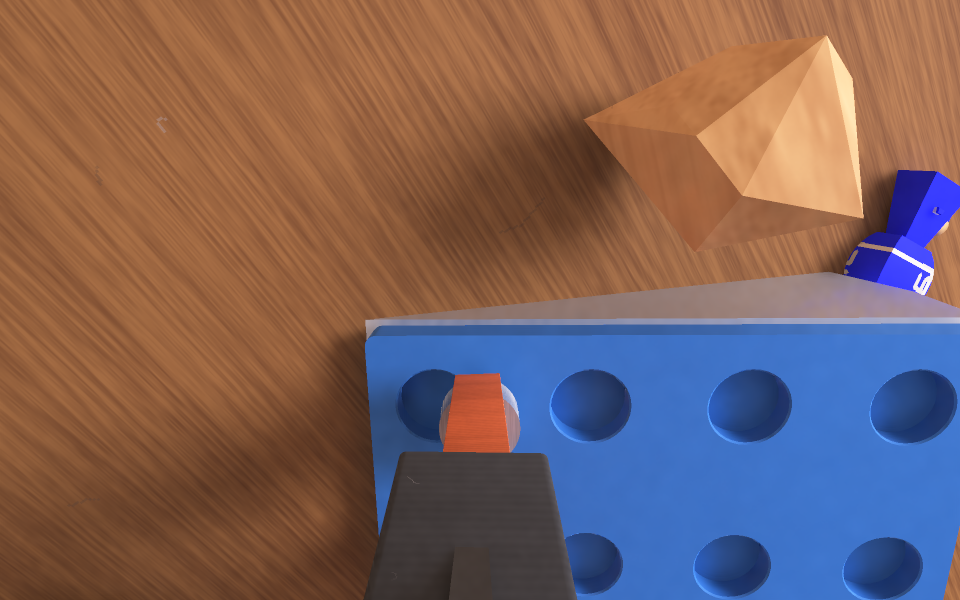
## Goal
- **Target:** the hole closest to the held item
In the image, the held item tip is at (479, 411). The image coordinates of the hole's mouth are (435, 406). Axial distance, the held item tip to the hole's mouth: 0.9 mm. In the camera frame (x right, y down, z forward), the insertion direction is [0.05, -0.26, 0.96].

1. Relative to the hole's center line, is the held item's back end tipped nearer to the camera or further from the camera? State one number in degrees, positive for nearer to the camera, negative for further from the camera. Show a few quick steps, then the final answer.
If it were straight, the held item would be seen about 26° from end-on
It's seen about 27° from end-on
Its back end leans 27 - 26 = 1° further from the camera, so its tip points nearer to the camera
Answer: -1
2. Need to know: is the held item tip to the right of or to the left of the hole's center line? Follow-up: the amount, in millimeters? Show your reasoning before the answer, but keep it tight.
Tip at (479, 411), hole at (435, 406)
Gap along the axis ≈ 0.9 mm
Pushed straight in, it lands at (479, 409)
Its miss has a component of 44.3 px to the right
Scale that way ≈ 4.12 px/mm
Offset = 44.3 / 4.12 = 10.8 mm
Answer: right, 10.8 mm
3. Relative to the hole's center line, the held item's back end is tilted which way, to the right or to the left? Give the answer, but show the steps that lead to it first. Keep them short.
Tip at (479, 411)
10 mm back along its center line: (479, 431)
If it were straight, that would be at (477, 430)
The difference has a component of 2.2 px to the right
At about 4.46 px/mm, that's 2.2 / 4.46 = 0.5 mm
Its back end leans asin(0.5 / 10) = 3° that way, so its tip points to the left
Answer: right
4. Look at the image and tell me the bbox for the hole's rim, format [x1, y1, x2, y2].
[397, 371, 473, 440]
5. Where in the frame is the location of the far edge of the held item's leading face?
(473, 442)
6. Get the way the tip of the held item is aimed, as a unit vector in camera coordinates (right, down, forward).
[0.00, -0.27, 0.96]
